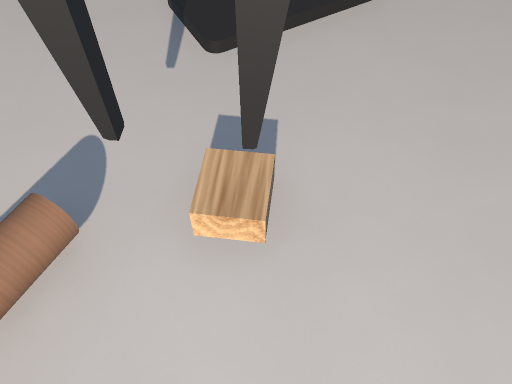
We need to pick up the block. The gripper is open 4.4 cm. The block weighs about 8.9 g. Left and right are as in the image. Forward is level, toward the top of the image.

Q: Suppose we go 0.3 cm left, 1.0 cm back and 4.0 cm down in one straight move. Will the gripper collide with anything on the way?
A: Yes.
